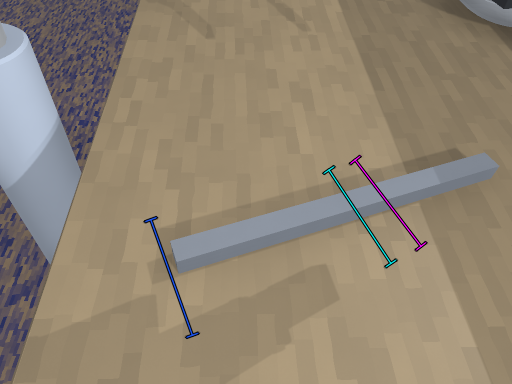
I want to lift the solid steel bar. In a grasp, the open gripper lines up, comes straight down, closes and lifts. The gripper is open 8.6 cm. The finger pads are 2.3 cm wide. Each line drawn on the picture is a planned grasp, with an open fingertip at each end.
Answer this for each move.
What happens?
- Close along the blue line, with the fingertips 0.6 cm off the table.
It swings in the fingers, since they grip too far from its center of mass.
